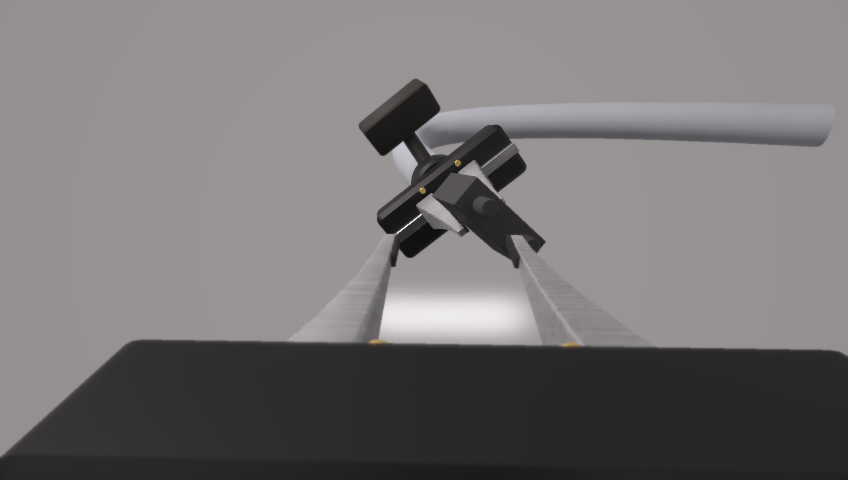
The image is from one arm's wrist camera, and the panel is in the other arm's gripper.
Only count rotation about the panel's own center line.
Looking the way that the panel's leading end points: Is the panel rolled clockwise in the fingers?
yes

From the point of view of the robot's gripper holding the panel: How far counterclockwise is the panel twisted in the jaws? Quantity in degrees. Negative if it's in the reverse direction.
-11

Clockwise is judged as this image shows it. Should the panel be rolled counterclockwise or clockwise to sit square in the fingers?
clockwise
